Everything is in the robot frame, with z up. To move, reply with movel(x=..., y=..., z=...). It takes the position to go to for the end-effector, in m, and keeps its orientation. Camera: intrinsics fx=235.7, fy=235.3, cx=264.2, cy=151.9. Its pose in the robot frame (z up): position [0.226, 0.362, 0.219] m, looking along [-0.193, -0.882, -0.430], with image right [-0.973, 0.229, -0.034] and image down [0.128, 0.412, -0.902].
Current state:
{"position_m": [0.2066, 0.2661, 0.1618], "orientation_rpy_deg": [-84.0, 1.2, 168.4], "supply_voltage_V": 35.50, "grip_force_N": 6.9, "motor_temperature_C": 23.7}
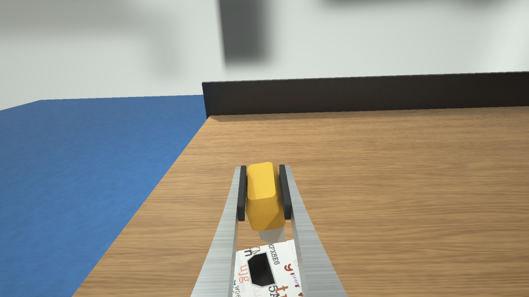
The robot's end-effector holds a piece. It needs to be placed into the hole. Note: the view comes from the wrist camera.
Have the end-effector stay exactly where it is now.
movel(x=0.2066, y=0.2661, z=0.1618)
